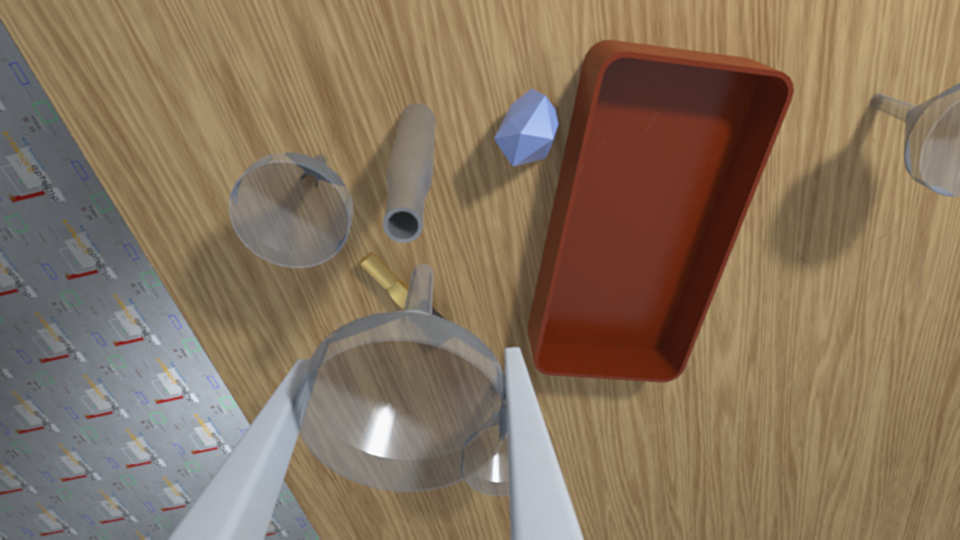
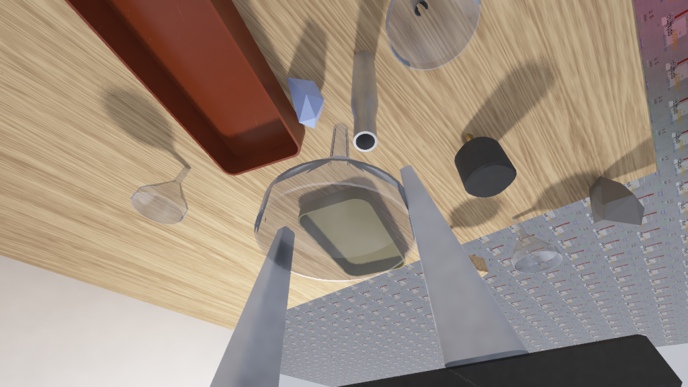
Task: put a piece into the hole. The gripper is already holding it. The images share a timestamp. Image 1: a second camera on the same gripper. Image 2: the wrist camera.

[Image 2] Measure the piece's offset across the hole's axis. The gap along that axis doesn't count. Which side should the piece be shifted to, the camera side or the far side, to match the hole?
The far side, 10.7 mm.
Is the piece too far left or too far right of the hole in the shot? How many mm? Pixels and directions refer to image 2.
Left, 13.2 mm
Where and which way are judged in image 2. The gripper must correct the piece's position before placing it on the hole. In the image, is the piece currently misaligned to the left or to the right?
To the left
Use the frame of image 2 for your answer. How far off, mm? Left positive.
13.2 mm
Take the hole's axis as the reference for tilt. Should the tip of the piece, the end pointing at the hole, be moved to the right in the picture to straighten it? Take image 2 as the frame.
Yes
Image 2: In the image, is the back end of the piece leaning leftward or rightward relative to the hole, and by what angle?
Rightward, 2°
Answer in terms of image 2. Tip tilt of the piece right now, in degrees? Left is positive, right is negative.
+2°
